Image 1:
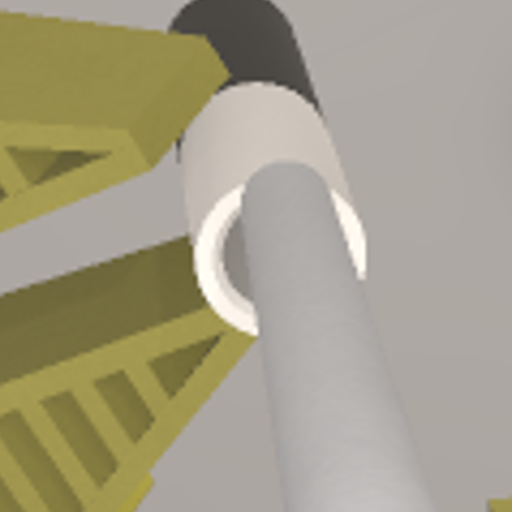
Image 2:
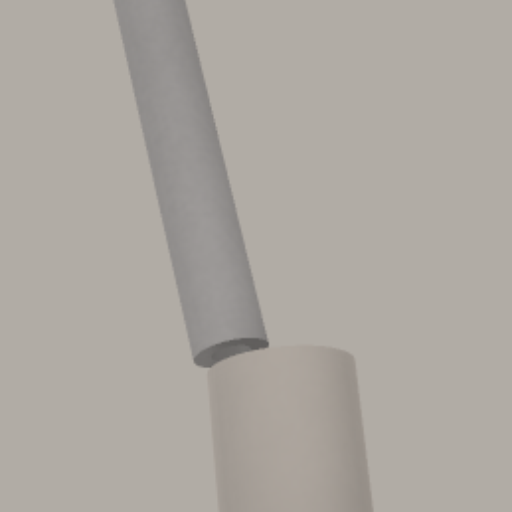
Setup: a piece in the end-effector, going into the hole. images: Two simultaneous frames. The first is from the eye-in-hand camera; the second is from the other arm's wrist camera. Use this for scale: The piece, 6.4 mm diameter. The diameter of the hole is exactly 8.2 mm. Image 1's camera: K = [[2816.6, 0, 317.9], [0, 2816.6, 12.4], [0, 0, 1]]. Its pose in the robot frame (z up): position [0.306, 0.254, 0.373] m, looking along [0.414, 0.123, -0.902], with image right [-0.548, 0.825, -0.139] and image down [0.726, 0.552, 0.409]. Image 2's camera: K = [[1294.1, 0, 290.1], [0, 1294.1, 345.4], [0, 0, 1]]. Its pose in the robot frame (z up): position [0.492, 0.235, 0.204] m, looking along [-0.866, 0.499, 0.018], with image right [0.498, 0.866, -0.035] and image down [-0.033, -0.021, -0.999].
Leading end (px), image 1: (286, 206)
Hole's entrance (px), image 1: (281, 257)
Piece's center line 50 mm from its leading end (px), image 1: (328, 379)
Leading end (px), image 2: (231, 353)
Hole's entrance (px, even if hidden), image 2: (281, 369)
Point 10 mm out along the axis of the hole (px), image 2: (269, 253)
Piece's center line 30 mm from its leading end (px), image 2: (159, 45)
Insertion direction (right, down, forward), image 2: [0.10, 0.95, -0.30]
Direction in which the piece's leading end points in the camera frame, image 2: [0.23, 0.92, -0.32]
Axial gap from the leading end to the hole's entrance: 0.24 cm
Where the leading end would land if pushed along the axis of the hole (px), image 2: (233, 381)
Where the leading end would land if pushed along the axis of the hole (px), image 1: (283, 195)

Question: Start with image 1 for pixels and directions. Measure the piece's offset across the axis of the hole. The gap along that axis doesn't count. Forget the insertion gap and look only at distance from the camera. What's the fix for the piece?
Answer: Move it away from the camera.

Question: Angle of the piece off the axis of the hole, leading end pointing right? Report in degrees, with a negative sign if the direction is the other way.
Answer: 0

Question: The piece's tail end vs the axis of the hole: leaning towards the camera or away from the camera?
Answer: Towards

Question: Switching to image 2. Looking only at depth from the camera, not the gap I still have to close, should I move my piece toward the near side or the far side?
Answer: Toward the near side.
